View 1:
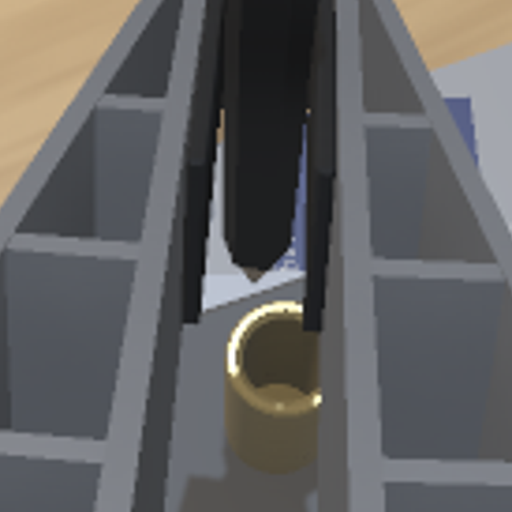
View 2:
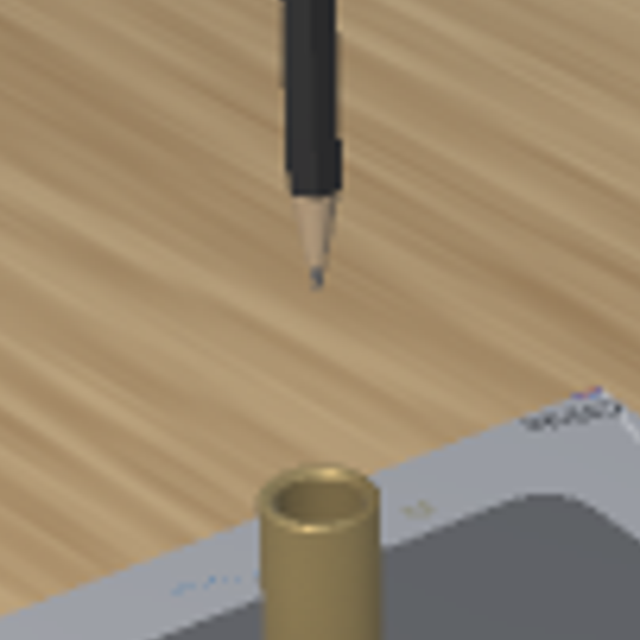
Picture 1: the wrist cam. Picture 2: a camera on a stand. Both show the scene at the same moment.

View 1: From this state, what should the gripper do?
Shift the gripped pencil 4.4 mm right. Then guide it straight in.
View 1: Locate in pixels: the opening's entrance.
[285, 357]
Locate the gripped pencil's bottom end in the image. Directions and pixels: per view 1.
[254, 280]
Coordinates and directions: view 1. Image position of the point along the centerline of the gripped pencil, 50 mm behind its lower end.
[265, 96]
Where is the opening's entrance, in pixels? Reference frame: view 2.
[319, 495]
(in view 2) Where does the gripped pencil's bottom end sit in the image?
[317, 289]
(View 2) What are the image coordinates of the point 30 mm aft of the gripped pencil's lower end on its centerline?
[310, 55]
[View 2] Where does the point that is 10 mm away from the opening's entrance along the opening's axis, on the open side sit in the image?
[316, 424]
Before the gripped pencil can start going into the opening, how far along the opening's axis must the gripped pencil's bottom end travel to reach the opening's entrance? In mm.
30.8 mm
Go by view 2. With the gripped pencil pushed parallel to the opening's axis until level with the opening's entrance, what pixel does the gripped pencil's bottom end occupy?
[325, 514]
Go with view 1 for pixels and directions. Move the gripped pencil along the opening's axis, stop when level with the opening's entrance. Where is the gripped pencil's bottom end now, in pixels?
[249, 354]
